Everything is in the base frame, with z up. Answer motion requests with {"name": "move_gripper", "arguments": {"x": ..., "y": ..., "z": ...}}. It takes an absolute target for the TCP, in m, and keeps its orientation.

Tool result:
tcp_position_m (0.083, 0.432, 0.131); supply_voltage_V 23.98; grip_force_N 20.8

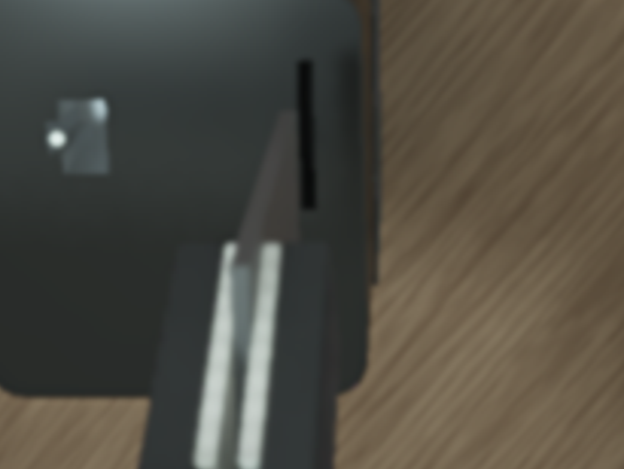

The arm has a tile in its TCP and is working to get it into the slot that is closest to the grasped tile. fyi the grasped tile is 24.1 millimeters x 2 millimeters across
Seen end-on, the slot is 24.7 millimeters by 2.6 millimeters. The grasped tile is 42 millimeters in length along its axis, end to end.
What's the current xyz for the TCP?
(0.083, 0.432, 0.131)
